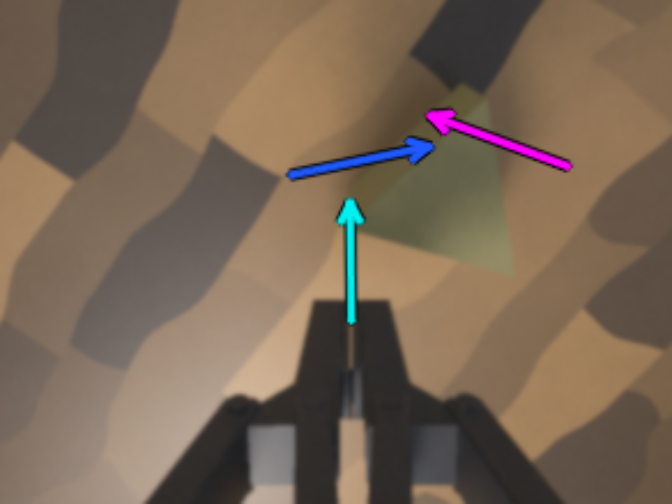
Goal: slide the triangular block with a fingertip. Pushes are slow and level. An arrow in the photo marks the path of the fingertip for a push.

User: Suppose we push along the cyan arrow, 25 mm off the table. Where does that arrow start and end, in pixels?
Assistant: From [351, 320] to [350, 202]

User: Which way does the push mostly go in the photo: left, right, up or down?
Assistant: up

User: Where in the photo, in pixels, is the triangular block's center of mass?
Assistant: [439, 185]

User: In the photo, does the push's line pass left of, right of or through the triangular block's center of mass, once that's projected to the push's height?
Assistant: Left of it

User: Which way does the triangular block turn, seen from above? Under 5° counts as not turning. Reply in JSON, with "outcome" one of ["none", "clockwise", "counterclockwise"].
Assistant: {"outcome": "clockwise"}
